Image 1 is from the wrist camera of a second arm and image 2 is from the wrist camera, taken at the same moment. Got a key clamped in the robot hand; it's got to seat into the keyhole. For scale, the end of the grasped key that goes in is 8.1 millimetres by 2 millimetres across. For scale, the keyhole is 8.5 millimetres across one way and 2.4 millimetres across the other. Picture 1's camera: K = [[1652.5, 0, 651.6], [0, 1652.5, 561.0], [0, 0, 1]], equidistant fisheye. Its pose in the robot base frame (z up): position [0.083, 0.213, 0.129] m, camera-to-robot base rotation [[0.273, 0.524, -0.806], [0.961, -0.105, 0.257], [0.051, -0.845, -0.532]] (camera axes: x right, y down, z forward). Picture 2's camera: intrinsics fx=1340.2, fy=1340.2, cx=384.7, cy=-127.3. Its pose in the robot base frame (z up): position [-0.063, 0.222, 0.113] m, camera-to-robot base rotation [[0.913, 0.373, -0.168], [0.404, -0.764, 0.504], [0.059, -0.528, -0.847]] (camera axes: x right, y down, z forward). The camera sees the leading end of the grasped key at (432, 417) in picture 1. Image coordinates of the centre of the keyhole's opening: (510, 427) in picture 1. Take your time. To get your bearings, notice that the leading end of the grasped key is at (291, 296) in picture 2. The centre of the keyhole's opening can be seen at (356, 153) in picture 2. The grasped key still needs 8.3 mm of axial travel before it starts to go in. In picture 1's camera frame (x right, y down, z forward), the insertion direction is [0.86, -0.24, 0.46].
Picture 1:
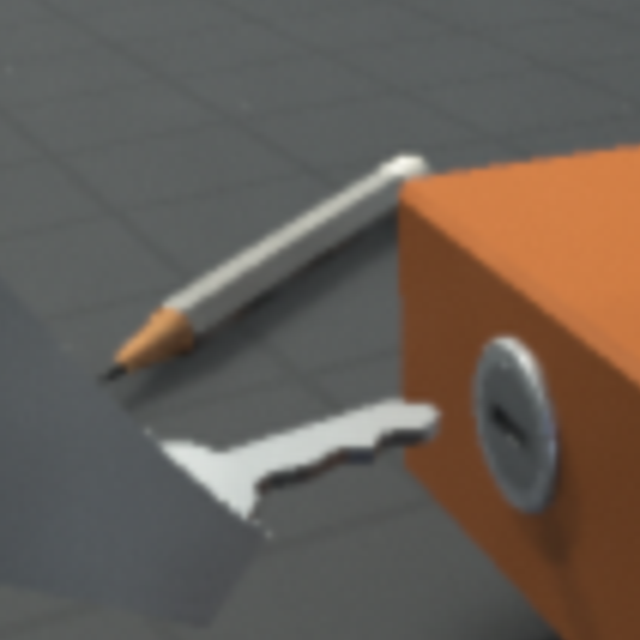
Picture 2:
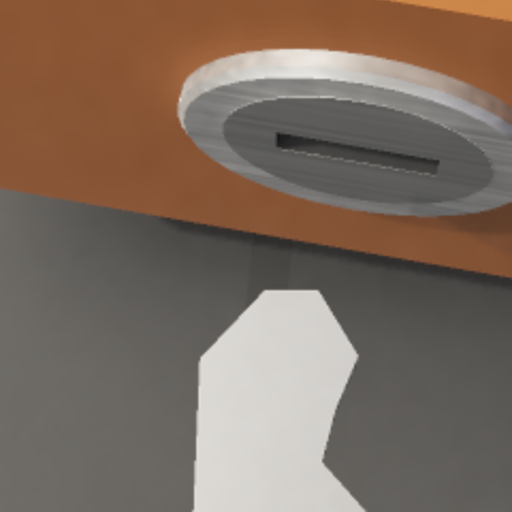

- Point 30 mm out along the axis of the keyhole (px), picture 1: (244, 489)
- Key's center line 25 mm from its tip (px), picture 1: (224, 484)
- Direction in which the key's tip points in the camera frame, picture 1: [0.75, -0.30, 0.59]
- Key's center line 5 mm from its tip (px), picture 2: (290, 408)
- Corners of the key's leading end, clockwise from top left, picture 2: (264, 290), (317, 289), (317, 301), (265, 302)
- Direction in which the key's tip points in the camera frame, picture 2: [-0.03, -0.84, 0.54]
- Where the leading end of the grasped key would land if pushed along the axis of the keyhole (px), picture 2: (323, 131)
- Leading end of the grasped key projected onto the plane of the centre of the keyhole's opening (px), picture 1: (502, 401)

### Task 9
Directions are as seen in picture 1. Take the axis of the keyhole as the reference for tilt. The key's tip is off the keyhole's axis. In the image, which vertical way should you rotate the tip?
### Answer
Down

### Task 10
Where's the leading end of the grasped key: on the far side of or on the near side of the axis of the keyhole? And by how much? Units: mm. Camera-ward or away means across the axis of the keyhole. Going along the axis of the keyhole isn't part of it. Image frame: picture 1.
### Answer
Far side, 0.4 mm

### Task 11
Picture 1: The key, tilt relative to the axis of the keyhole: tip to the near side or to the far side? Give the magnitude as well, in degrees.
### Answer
Far side, 10°

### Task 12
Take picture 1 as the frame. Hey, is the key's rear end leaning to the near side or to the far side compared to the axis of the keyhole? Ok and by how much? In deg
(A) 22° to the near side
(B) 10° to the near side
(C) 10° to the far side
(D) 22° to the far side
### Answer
B
